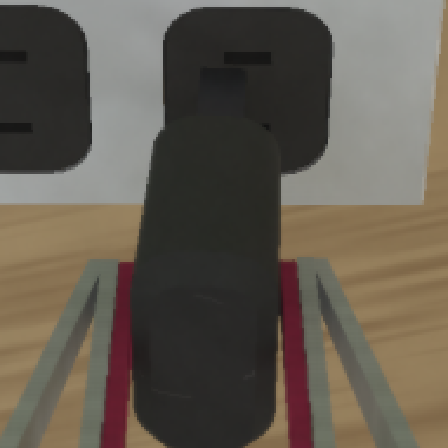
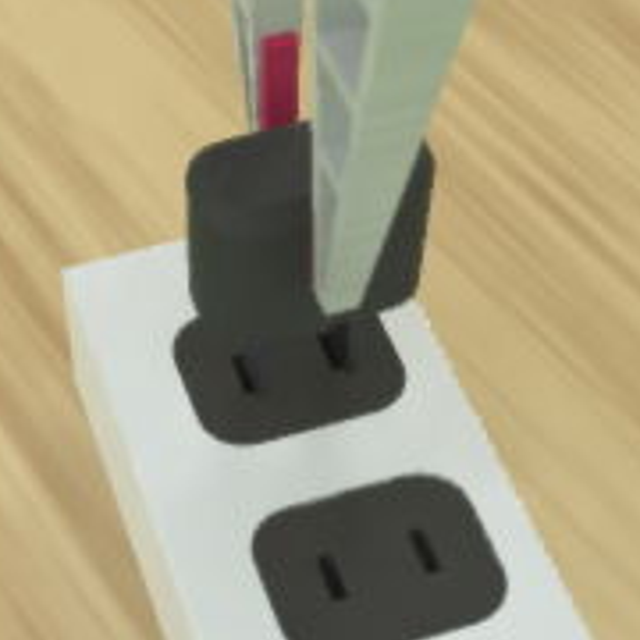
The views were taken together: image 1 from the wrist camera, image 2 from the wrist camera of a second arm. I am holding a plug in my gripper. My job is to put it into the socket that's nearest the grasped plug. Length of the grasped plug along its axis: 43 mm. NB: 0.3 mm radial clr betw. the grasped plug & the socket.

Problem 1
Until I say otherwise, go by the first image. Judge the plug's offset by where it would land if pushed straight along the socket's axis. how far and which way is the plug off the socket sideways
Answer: 3.4 mm left
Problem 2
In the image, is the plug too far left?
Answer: Yes
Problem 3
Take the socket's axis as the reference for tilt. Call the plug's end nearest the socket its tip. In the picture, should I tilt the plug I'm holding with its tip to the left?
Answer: Yes
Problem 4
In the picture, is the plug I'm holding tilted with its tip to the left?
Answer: No
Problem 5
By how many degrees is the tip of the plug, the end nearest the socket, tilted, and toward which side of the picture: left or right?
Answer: 3° to the right
